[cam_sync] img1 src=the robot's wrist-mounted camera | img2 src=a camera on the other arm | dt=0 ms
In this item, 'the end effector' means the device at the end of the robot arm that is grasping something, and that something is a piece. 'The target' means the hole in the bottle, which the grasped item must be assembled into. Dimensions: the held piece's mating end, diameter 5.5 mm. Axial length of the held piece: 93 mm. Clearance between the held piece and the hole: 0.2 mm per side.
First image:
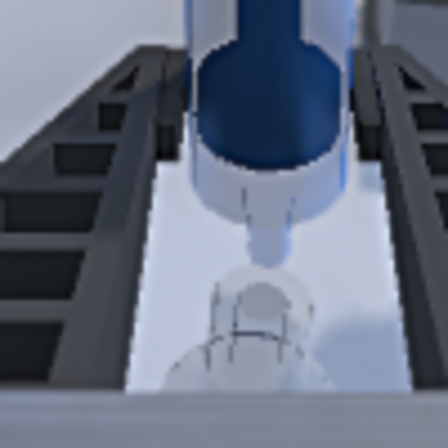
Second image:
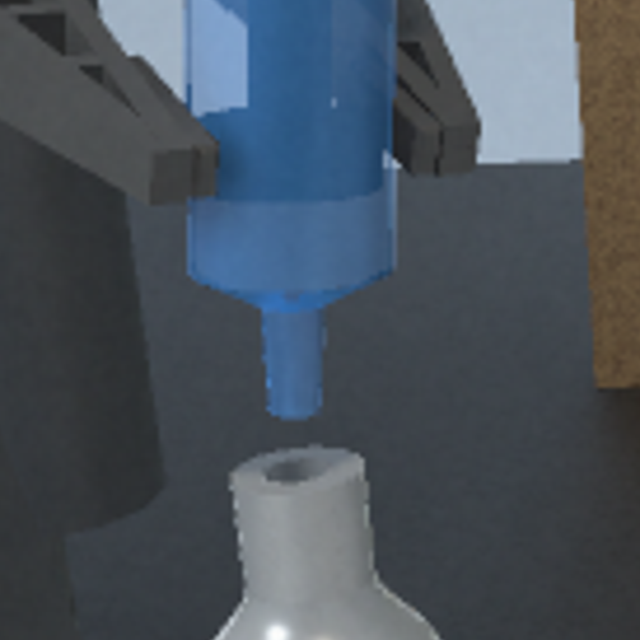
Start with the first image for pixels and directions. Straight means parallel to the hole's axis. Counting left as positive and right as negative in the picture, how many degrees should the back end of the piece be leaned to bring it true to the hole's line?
-5°

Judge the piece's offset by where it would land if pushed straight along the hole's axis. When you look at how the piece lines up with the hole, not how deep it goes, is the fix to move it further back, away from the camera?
No

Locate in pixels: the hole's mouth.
(262, 301)

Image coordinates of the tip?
(268, 254)

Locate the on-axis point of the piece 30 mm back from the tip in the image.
(268, 42)

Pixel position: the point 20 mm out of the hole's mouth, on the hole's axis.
(278, 171)

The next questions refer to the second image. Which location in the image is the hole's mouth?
(297, 470)

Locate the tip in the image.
(295, 410)

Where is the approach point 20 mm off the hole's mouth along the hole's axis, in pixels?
(272, 248)

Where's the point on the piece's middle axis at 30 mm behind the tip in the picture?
(289, 60)

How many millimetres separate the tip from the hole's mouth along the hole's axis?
6.0 mm

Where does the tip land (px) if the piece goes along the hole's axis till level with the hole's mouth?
(302, 476)

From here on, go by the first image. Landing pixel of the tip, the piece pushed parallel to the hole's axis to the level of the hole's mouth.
(264, 290)

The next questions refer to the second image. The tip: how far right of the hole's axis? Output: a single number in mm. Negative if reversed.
0.4

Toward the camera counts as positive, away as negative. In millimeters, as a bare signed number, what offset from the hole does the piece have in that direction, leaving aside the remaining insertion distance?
1.6
